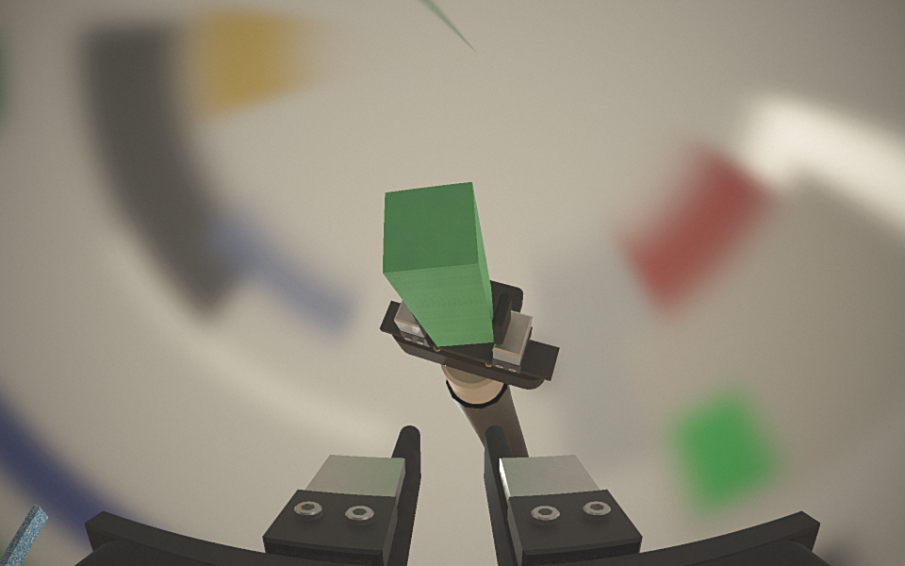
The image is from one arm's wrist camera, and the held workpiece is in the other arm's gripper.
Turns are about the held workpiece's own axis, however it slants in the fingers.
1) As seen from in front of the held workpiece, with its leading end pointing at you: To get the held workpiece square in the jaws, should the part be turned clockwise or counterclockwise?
clockwise

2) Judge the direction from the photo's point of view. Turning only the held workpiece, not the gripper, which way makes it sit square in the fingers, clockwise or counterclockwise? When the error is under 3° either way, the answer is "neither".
clockwise

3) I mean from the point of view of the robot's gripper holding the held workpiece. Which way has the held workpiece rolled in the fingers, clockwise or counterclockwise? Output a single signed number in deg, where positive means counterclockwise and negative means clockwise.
-21
